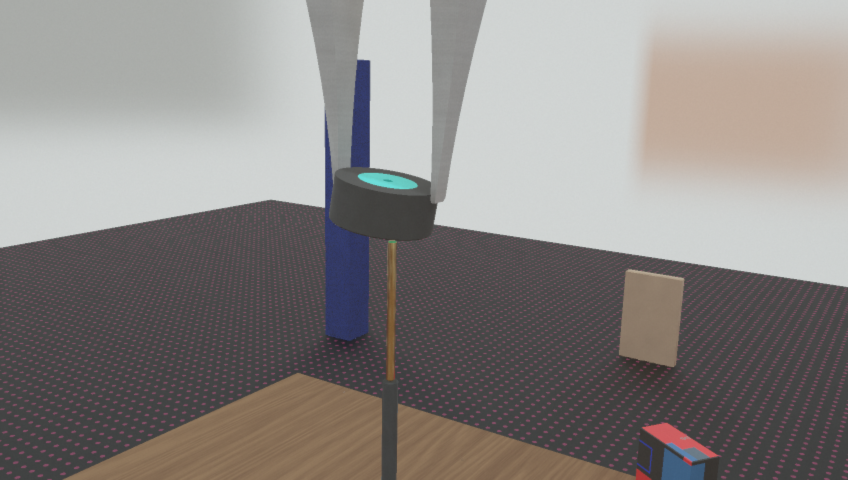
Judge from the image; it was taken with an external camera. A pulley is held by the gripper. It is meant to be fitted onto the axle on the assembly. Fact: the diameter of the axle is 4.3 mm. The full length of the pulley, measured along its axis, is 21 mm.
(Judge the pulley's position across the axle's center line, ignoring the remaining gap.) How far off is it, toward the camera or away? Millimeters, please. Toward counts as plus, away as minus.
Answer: -5.9 mm
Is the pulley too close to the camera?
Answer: No.
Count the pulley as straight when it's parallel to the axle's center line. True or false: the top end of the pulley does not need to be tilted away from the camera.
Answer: False
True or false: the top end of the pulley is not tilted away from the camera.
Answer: True
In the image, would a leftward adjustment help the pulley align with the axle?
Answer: No
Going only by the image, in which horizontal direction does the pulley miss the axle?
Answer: Leftward
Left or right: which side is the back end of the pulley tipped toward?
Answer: Right
